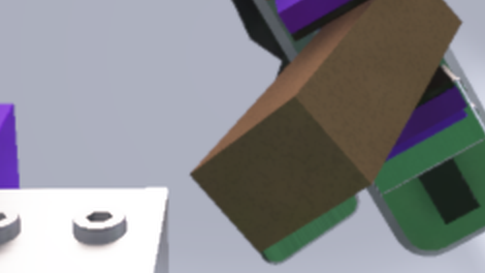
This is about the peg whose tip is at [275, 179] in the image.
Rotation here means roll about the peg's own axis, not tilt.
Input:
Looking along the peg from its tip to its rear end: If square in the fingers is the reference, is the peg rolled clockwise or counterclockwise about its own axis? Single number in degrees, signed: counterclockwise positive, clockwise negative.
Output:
+12
